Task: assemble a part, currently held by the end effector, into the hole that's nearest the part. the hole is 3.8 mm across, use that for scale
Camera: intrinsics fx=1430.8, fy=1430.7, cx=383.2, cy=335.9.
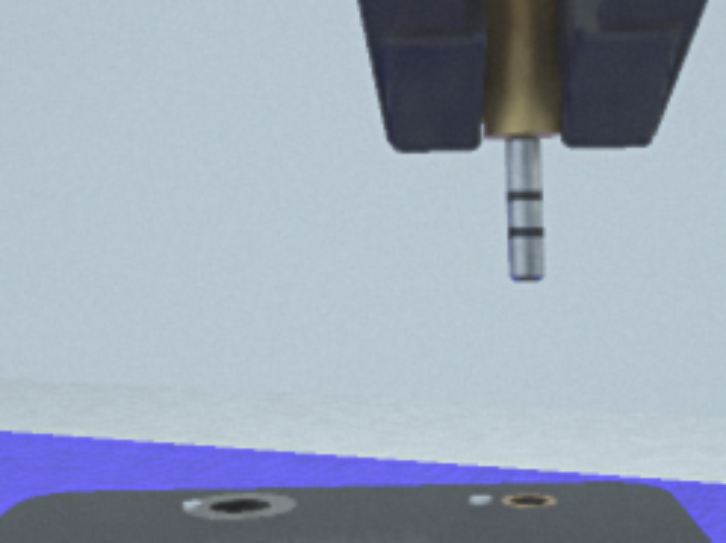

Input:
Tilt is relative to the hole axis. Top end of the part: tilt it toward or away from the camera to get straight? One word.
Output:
toward
